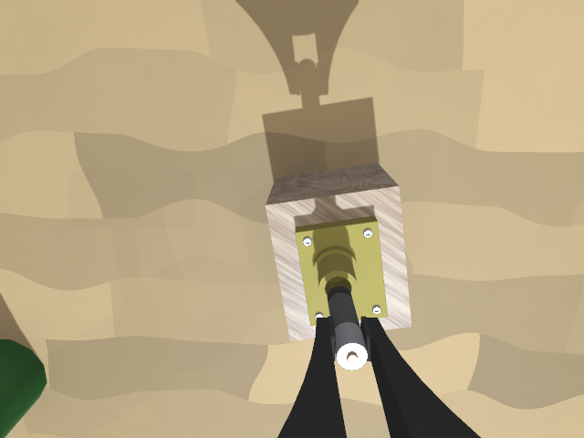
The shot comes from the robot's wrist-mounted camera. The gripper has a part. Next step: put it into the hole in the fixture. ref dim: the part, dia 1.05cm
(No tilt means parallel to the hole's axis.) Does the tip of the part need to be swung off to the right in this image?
Yes.
